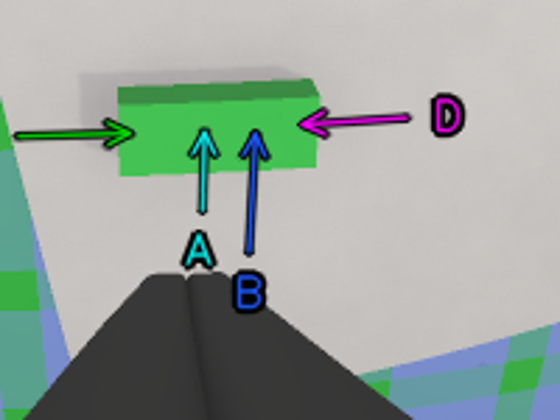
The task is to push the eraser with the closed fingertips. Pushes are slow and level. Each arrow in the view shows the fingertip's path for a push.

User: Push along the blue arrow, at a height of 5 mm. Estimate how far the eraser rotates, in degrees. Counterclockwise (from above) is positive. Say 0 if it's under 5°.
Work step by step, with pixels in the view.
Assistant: The push goes from (249, 252) to (255, 134).
In the view, it goes mostly up.
The center of mass is at (217, 127).
The push's line passes right of the center of mass.
Pushing up, right of the center of mass, turns it counterclockwise.
Answer: 20
